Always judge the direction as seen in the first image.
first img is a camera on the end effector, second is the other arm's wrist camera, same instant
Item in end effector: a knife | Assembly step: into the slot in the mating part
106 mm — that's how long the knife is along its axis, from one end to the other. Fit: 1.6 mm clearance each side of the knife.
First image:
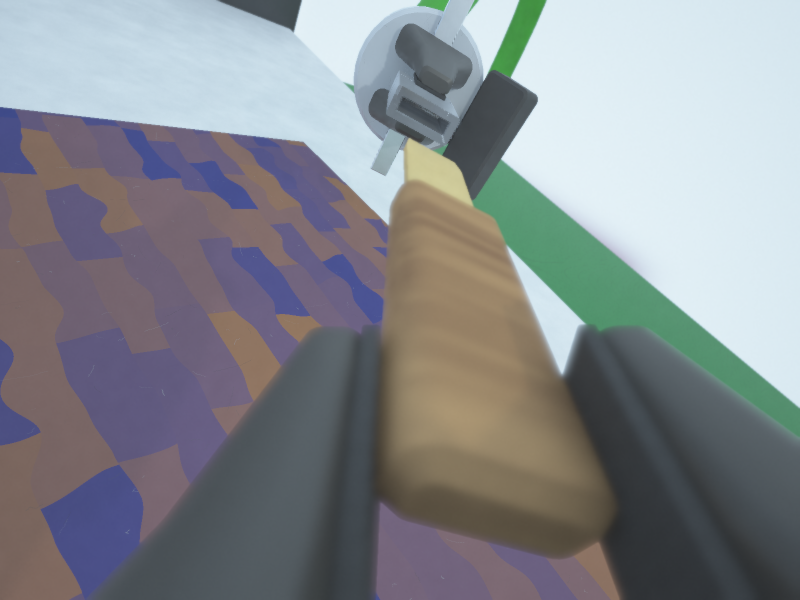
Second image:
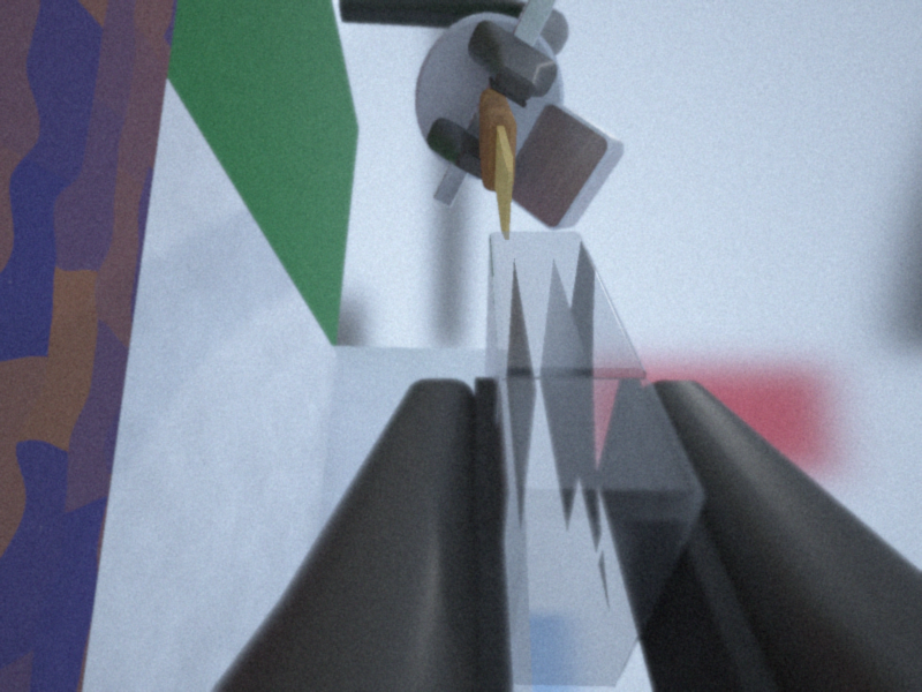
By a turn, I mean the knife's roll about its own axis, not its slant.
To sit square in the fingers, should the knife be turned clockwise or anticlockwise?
Anticlockwise
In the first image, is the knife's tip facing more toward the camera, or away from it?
Away
